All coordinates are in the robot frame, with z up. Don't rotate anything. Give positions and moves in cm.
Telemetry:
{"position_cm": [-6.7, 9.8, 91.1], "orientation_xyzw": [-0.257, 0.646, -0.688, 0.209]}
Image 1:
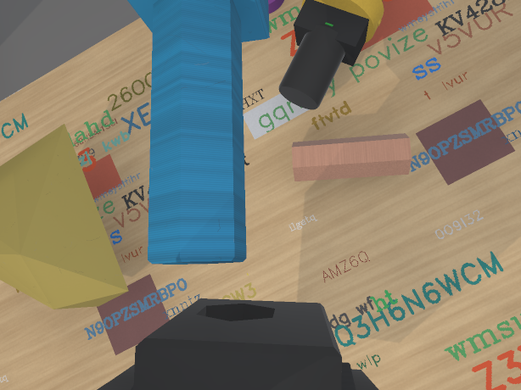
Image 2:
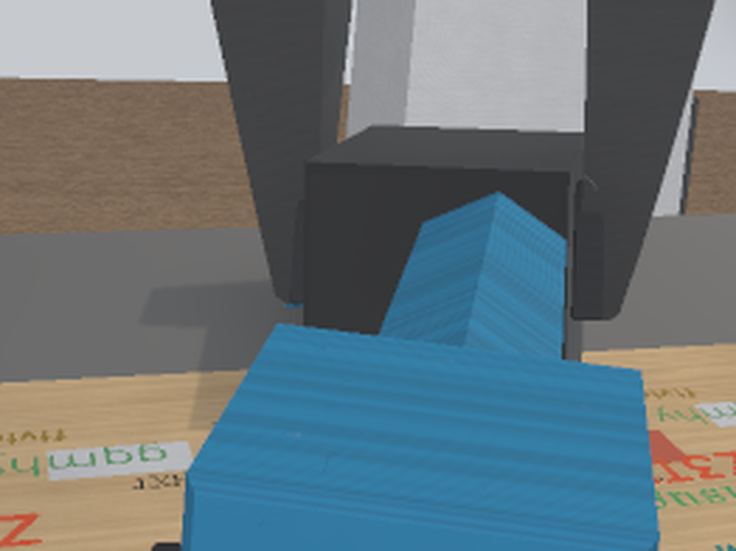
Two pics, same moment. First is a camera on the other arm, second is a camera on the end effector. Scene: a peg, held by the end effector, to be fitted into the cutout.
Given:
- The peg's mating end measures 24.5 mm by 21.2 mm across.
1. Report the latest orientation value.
[-0.257, 0.646, -0.688, 0.209]
